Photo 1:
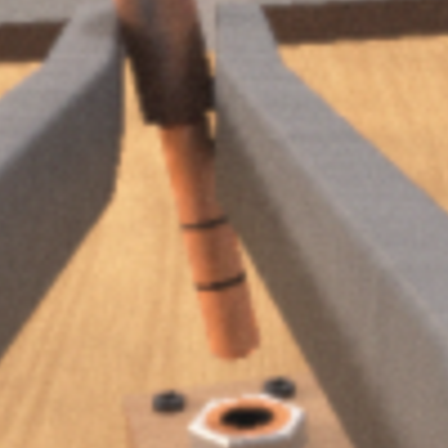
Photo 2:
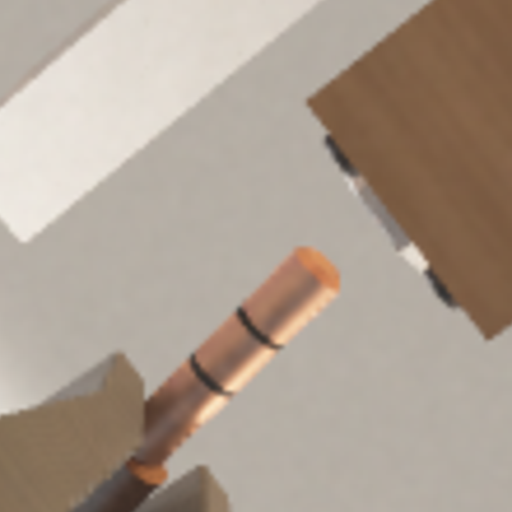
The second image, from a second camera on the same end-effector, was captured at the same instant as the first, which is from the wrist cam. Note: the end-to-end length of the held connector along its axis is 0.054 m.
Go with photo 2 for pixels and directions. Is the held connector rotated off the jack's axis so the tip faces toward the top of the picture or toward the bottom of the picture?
up
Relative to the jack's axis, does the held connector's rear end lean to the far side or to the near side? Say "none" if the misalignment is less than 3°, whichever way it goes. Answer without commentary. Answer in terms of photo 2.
far side
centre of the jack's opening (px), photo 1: (247, 417)
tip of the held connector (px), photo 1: (237, 353)
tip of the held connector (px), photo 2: (324, 263)
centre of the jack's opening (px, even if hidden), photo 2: (380, 218)
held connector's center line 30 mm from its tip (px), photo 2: (134, 451)
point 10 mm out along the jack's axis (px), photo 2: (300, 278)
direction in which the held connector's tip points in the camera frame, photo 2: [0.62, -0.65, -0.43]
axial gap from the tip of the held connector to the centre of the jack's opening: 7.4 mm
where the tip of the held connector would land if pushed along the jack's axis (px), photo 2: (384, 218)
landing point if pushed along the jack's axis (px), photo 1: (242, 411)
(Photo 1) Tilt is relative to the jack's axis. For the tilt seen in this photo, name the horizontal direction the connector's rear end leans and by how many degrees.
Left, 9°
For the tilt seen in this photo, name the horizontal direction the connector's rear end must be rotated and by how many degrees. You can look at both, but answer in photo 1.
Right, 9°
